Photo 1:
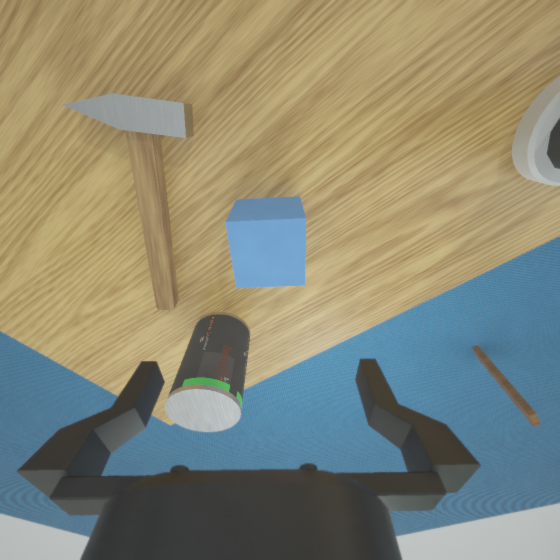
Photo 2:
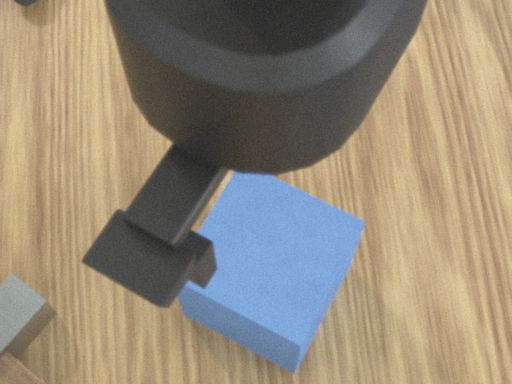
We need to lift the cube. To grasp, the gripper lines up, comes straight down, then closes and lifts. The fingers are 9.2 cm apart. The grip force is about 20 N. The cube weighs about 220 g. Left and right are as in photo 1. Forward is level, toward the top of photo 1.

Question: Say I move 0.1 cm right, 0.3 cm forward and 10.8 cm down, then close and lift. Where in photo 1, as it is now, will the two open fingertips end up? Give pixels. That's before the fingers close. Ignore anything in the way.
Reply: (211, 258) and (324, 257)

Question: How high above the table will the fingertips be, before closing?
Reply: 6.9 cm

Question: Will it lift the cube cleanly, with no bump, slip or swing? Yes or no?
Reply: No
